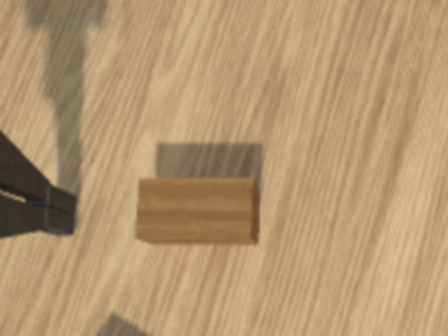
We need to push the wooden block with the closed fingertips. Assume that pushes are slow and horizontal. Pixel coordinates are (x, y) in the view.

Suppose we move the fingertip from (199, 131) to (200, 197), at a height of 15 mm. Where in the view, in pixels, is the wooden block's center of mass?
(201, 212)

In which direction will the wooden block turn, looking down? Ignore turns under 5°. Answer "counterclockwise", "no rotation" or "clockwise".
no rotation
